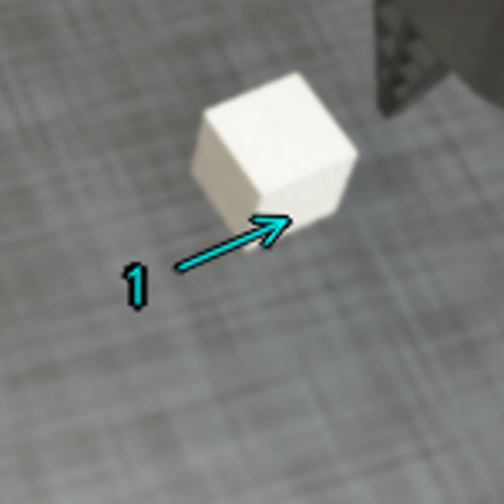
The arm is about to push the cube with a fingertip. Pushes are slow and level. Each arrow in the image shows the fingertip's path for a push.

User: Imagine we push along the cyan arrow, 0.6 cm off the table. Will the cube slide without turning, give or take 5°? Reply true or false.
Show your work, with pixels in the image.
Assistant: The push goes from [179, 267] to [284, 221].
In the image, it goes mostly right.
The center of mass is at [270, 162]. Projected to the push's height, it's at [265, 179].
The push's line passes below the center of mass.
Pushing right, below the center of mass, turns it counterclockwise.
Answer: false
